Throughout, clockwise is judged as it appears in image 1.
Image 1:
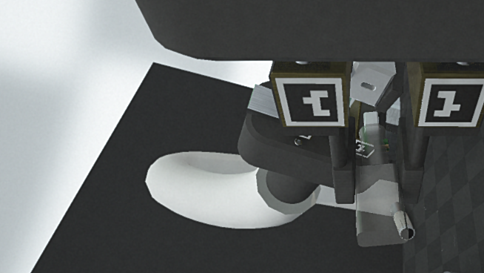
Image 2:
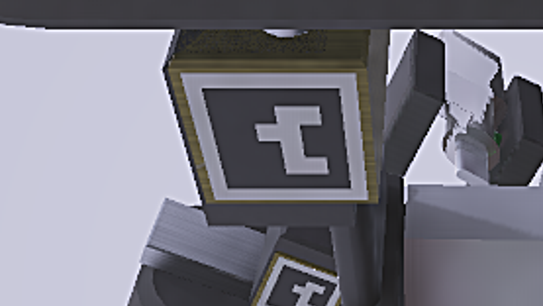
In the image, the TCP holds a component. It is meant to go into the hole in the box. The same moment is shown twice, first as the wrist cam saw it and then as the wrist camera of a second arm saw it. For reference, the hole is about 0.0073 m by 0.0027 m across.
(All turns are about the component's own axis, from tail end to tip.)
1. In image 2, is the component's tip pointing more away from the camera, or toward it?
Toward
